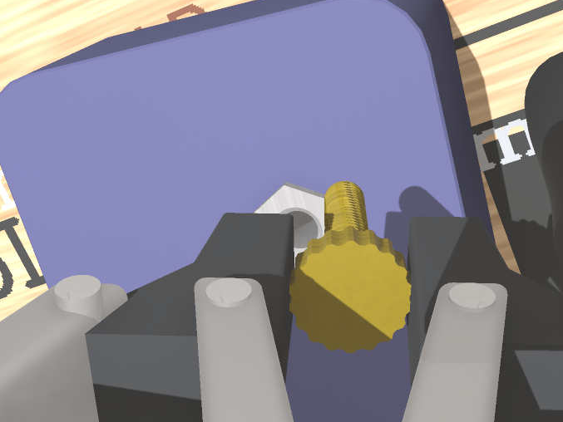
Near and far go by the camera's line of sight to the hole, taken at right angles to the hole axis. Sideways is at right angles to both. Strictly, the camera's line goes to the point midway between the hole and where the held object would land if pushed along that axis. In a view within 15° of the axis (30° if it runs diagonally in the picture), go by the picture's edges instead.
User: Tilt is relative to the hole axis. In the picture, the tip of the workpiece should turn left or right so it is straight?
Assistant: right

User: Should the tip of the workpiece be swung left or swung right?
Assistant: It should be swung right.

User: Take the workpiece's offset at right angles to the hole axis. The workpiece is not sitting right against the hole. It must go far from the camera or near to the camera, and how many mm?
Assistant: Far from the camera, by 22.6 mm.

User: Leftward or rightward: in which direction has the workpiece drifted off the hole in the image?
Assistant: Rightward
